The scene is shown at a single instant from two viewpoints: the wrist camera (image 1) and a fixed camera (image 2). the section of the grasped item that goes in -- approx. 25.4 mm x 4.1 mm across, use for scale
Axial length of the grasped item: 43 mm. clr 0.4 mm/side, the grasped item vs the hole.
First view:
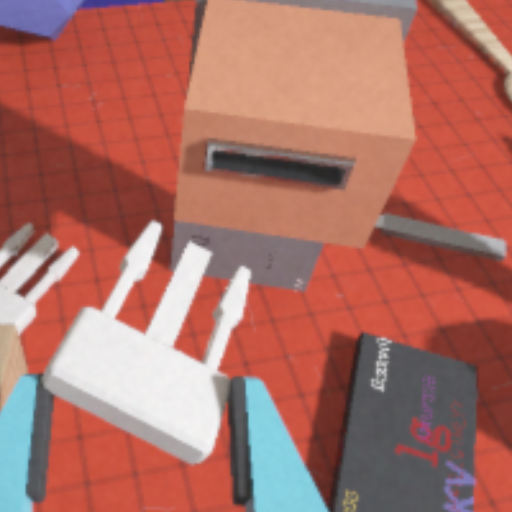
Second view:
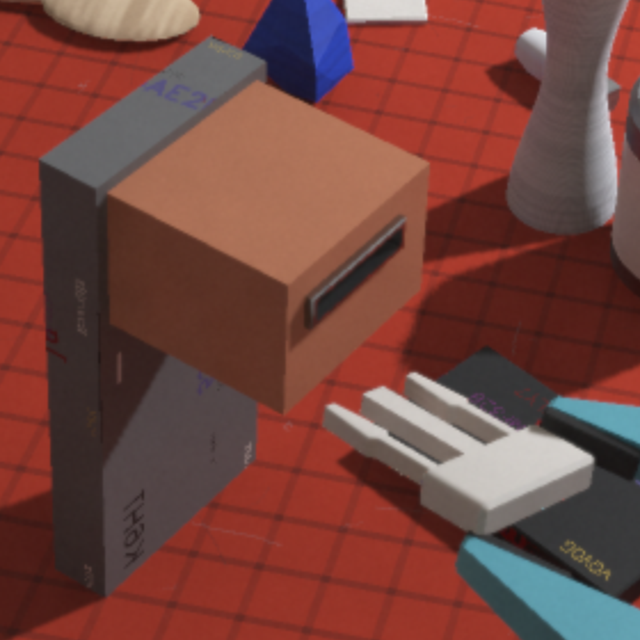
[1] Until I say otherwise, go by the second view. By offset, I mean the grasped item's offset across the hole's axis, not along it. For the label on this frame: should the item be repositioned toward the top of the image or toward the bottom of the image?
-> Top

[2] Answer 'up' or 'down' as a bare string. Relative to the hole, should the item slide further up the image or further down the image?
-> up

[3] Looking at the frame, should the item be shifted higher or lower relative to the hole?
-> Higher

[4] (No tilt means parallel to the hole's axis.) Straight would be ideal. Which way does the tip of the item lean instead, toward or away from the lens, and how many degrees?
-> Away from the lens, 13.2°

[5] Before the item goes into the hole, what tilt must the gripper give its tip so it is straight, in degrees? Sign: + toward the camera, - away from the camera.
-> +13.2°

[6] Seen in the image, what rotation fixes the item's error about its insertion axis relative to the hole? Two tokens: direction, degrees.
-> anticlockwise 14.7

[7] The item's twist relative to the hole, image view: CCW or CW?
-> CW

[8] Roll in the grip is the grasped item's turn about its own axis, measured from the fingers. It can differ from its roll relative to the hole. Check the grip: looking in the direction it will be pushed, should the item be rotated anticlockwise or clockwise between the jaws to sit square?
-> It should be rotated anticlockwise between the jaws.

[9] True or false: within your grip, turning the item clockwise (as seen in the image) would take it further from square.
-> True

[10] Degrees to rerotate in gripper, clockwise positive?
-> -17.6°
